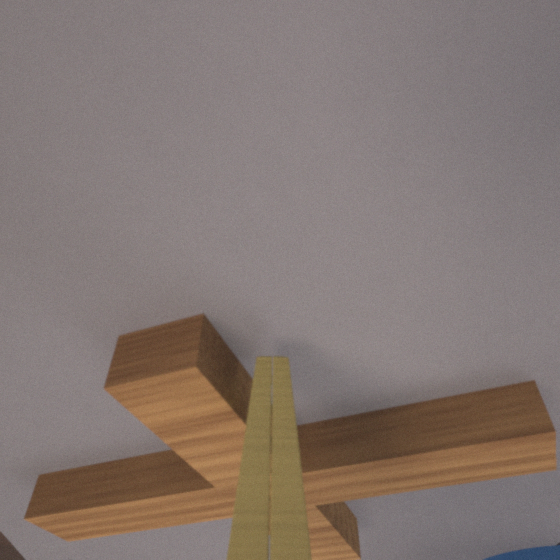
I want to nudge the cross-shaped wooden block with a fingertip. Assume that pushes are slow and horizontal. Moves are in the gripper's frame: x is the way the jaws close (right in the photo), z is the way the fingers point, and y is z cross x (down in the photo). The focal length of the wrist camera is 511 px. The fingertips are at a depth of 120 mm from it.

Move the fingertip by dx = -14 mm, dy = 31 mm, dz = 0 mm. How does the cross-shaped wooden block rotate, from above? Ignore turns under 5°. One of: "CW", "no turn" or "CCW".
CCW
